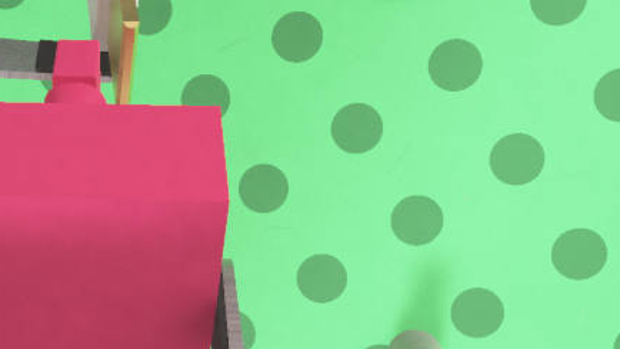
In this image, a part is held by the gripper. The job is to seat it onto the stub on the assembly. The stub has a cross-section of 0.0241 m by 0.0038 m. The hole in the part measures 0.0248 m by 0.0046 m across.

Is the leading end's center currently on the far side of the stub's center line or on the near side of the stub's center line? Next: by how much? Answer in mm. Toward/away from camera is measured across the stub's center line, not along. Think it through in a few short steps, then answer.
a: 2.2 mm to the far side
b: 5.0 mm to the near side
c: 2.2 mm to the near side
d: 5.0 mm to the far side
Leading end at (81, 94), stub at (127, 68)
Gap along the axis ≈ 1.3 mm
Pushed straight on, it lands at (80, 90)
Its miss has a component of 17.0 px to the far side
Scale that way ≈ 3.43 px/mm
Offset = 17.0 / 3.43 = 5.0 mm
Answer: d
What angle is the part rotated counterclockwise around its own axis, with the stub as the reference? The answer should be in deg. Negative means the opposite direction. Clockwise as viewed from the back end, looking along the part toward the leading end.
4
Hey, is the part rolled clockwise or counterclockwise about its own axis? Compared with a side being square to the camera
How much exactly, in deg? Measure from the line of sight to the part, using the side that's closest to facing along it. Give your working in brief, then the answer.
Across its leading end, its midline runs from (61, 93) to (100, 94)
Square to the camera, that would run from (61, 91) to (100, 96)
So it's rolled about 7° counterclockwise
Answer: Counterclockwise, 7 degrees
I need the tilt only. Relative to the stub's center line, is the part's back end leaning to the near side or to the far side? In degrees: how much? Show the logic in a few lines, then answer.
If it were straight, the part would be seen about 37° from end-on
It's seen about 35° from end-on
Its back end leans 37 - 35 = 2° to the near side, so its leading end points to the far side
Answer: Near side, 2 degrees
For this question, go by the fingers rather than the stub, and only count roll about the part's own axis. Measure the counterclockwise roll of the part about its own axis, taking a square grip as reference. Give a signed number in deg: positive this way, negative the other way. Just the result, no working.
0
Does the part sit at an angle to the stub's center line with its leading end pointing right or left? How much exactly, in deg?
Right, 6 degrees
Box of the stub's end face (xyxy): [119, 27, 135, 105]
